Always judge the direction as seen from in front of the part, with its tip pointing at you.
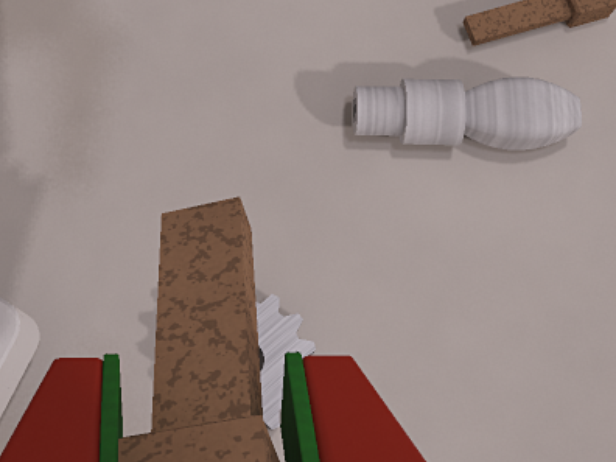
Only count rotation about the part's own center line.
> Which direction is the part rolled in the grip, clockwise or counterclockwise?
clockwise
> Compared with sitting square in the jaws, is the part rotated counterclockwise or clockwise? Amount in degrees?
clockwise, 17°
